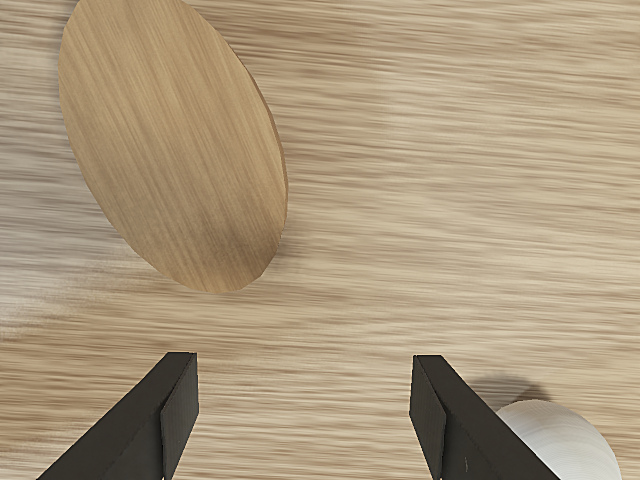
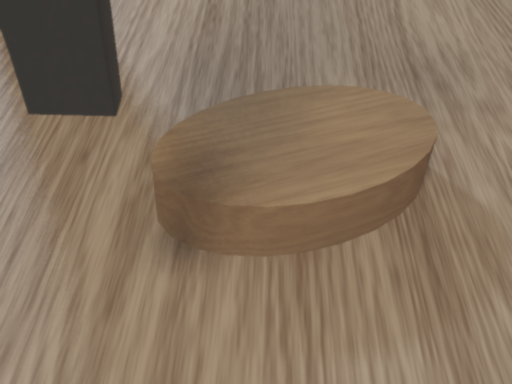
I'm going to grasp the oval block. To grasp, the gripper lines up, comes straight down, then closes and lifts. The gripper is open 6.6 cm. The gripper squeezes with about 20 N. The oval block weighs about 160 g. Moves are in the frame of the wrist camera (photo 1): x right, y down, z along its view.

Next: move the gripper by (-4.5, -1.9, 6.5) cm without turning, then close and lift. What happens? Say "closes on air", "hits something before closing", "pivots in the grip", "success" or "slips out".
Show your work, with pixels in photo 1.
Open fingertips: (139, 294) and (284, 296)
Their height above the table: 3.4 cm
Way in: clear.
Between the pads: nothing. They close 0.6 cm short of it.
Answer: closes on air
